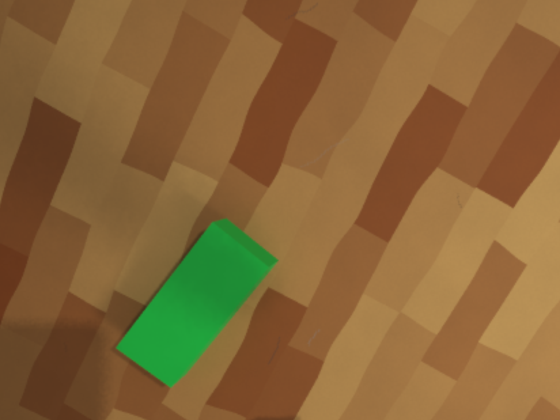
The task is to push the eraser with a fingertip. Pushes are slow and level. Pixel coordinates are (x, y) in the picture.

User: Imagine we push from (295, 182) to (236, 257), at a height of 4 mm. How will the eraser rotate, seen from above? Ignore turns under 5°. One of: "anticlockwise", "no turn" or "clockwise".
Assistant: no turn

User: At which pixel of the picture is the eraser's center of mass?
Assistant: (198, 303)

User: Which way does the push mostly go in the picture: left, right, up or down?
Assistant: down
